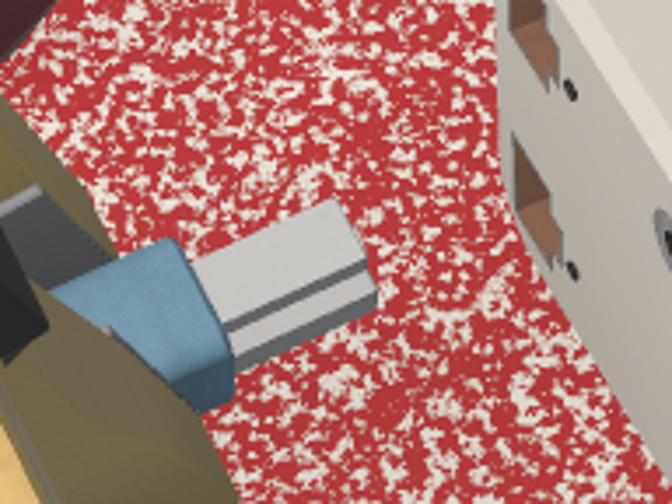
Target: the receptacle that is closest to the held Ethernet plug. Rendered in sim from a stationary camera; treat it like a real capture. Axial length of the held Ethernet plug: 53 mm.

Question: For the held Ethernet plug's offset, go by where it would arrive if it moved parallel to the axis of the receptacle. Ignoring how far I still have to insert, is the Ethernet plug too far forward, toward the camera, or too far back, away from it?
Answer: It's too far back.
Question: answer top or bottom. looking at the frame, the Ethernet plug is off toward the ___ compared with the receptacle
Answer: top
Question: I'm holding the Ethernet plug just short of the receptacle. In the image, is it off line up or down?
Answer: up
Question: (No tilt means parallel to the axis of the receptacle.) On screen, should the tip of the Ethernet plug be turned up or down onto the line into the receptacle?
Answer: down
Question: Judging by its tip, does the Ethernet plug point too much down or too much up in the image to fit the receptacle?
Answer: up
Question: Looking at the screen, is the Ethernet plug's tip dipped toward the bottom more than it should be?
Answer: No
